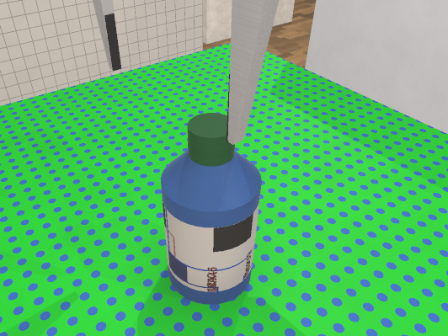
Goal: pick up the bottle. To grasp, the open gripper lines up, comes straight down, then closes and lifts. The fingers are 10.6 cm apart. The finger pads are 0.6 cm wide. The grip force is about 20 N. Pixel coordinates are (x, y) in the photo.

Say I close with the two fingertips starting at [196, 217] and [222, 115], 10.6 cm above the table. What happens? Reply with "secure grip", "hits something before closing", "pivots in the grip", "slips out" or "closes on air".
secure grip
